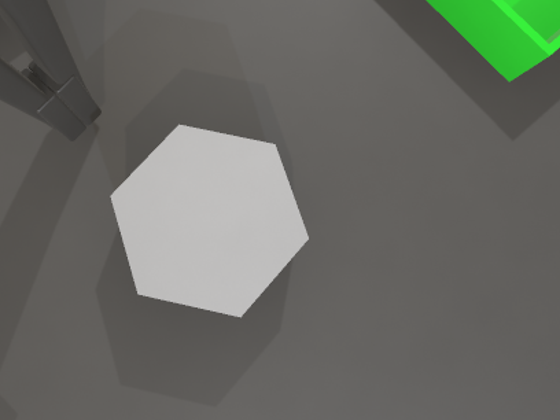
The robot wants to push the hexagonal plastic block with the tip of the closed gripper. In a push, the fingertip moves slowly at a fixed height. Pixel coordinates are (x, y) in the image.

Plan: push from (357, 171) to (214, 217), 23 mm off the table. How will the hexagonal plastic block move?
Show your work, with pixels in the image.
In the image, it goes mostly left.
The center of mass is at (209, 221).
The push's line passes through the center of mass.
Pushing left, through the center of mass, slides it with almost no turn.
Answer: It slides along with almost no turn.
